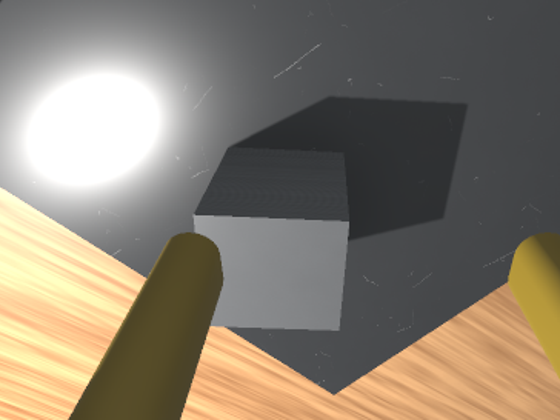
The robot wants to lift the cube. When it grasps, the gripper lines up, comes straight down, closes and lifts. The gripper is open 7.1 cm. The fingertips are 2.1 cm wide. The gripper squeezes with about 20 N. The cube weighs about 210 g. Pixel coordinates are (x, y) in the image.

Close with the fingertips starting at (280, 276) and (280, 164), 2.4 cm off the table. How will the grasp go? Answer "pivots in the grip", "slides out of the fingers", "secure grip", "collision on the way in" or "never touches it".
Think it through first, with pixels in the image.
Way in: clear.
The fingers overlap it by 3.8 cm from their tips.
Width at the pads: 6.1 cm
Once gripped, the pads press on it head-on.
Weight: about 210 g
Center of mass: (279, 232), 0.1 cm horizontally from the middle of where it's gripped
The pads can hold that.
Answer: secure grip
